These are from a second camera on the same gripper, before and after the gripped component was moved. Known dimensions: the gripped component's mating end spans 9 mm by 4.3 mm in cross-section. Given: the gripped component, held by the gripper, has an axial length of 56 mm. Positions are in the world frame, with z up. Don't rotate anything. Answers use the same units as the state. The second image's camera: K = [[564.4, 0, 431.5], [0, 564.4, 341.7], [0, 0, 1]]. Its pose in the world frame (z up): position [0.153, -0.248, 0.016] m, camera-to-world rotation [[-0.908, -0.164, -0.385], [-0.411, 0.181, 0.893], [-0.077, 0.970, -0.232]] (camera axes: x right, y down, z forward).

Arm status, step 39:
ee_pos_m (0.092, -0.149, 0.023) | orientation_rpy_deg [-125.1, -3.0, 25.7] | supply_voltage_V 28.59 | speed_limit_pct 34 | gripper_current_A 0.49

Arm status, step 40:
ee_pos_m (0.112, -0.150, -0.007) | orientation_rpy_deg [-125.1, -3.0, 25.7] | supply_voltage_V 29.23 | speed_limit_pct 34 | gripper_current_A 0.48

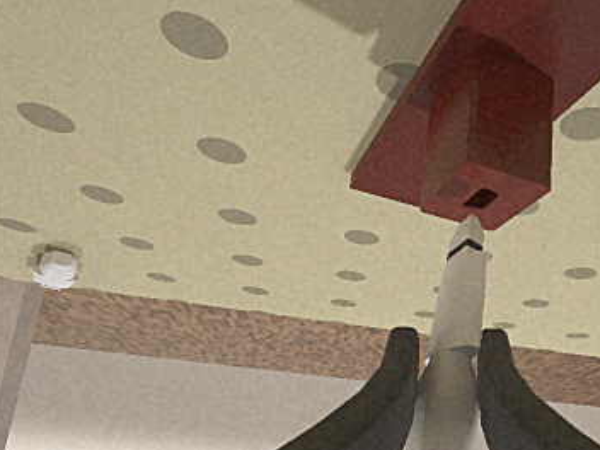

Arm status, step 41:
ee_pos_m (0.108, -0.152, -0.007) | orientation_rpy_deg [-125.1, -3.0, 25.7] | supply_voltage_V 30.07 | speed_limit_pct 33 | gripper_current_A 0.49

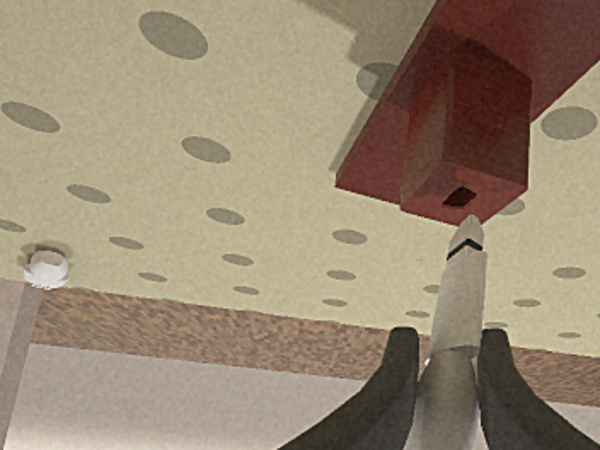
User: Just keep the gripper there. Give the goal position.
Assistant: (0.108, -0.152, -0.007)
